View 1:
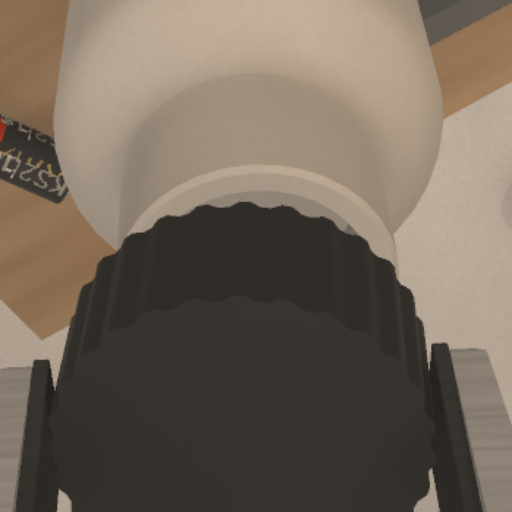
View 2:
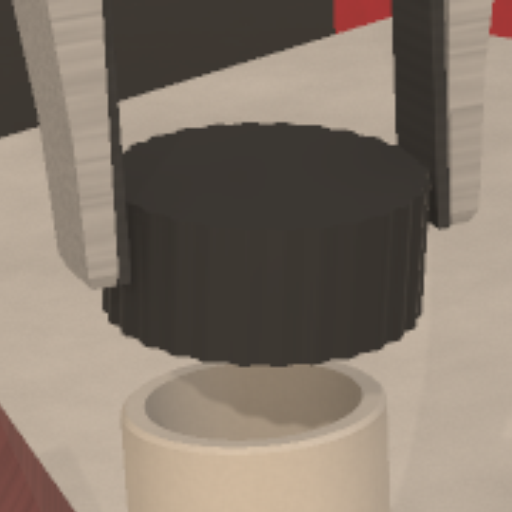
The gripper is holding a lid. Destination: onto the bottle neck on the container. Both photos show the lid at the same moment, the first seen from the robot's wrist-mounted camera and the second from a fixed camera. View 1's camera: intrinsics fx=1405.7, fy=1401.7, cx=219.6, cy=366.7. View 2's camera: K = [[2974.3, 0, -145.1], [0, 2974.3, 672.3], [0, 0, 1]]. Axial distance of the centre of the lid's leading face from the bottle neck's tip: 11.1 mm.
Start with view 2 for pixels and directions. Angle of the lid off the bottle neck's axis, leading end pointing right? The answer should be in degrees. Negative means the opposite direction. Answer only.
-5
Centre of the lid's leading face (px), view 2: [261, 305]
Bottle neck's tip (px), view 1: [257, 287]
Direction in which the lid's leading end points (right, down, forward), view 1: [0.05, -0.61, 0.79]
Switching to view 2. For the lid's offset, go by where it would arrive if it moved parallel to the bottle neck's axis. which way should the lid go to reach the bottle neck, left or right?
left
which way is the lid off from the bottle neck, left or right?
right
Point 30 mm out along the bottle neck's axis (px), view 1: [269, 492]
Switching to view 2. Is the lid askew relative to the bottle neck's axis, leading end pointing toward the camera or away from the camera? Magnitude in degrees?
Away, 3°
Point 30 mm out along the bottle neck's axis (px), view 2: [239, 143]
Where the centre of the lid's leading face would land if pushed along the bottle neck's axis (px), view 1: [243, 286]
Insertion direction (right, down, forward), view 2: [0.11, 0.90, 0.43]
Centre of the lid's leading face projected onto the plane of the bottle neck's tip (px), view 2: [265, 397]
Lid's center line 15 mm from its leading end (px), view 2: [266, 177]
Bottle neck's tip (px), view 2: [252, 399]
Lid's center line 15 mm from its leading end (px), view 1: [241, 452]
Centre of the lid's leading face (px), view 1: [246, 355]
